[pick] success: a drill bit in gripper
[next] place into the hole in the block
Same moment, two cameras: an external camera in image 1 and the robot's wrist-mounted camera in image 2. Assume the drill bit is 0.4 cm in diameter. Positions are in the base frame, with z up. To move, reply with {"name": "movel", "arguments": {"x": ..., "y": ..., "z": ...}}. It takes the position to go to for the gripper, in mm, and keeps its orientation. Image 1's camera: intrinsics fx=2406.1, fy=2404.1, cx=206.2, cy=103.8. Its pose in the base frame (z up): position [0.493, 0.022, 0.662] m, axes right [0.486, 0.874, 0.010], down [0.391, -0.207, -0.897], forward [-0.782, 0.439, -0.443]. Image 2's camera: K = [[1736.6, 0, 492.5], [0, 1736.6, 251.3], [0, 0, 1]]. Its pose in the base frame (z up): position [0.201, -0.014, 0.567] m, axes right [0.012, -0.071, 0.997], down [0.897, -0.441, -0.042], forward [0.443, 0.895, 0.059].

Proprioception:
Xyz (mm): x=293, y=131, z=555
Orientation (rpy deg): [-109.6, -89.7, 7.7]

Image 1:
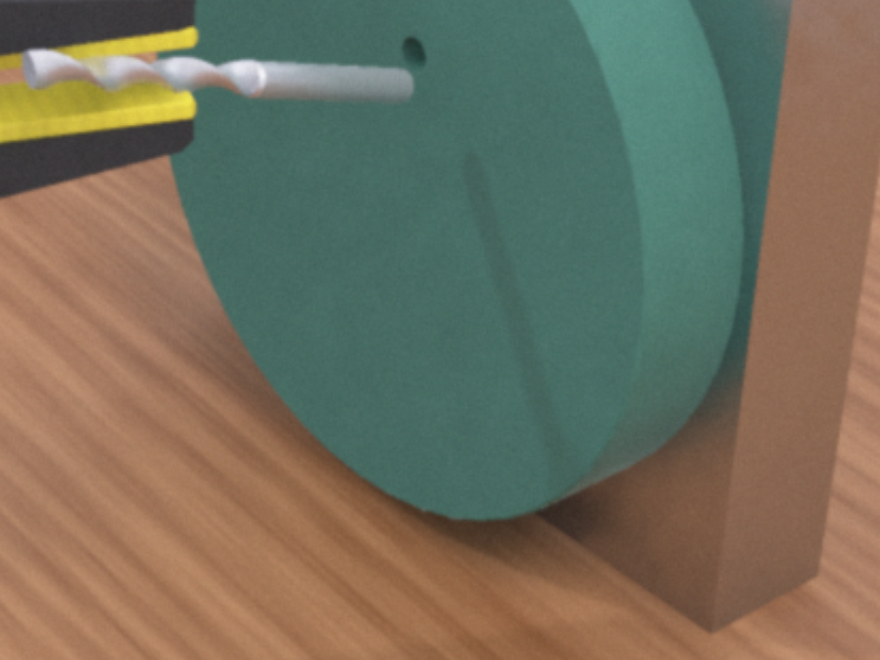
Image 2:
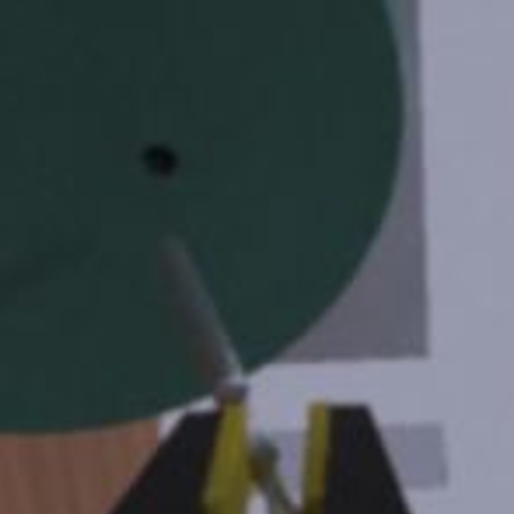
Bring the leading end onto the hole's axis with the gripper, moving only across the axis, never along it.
{"name": "movel", "arguments": {"x": 286, "y": 130, "z": 554}}
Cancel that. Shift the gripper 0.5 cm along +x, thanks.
{"name": "movel", "arguments": {"x": 298, "y": 131, "z": 555}}
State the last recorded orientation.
[-109.6, -89.7, 7.7]
